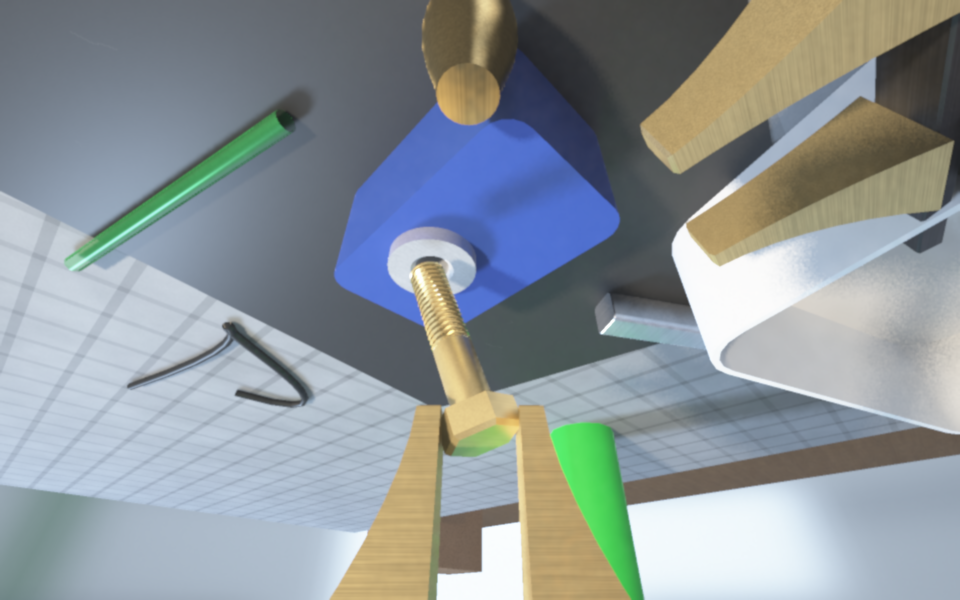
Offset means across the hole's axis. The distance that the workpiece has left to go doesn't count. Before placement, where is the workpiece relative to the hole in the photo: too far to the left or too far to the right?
It's too far to the left.
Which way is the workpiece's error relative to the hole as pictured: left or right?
Left
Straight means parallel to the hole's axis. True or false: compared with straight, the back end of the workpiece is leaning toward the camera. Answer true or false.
true
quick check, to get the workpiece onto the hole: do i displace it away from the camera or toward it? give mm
away from the camera, 7.4 mm
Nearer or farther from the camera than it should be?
nearer
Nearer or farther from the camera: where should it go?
farther
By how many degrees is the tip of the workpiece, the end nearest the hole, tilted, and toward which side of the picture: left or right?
18° to the left
